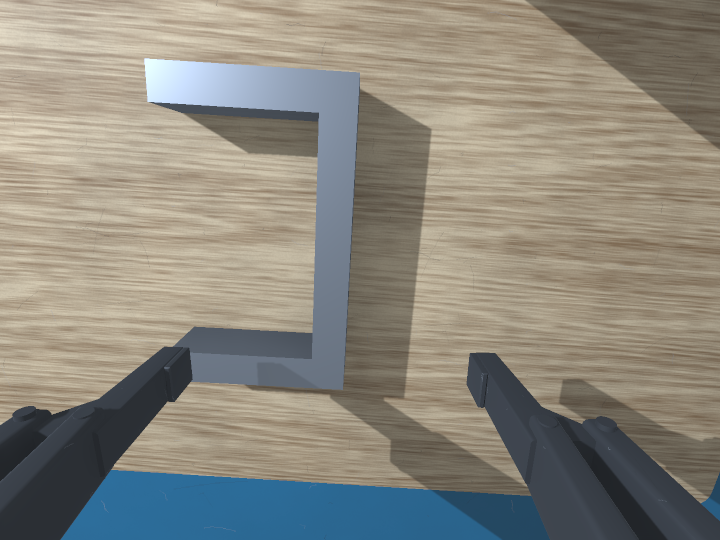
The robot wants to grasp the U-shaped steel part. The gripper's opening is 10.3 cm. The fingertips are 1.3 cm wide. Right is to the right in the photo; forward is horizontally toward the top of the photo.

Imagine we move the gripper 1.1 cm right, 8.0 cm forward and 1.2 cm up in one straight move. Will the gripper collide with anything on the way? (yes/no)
no

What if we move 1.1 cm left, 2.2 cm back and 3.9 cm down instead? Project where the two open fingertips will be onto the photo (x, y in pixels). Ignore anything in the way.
[209, 363] and [419, 367]

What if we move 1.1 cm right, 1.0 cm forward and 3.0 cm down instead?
[243, 309] and [474, 313]

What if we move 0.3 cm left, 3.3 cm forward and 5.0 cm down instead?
[224, 249] and [437, 253]

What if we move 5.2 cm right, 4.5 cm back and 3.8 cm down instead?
[339, 406] and [543, 409]

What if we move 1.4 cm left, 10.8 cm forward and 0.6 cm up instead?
[88, 30] and [451, 38]

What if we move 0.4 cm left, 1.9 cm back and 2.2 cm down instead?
[209, 377] and [441, 381]

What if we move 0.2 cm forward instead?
[191, 358] and [468, 363]
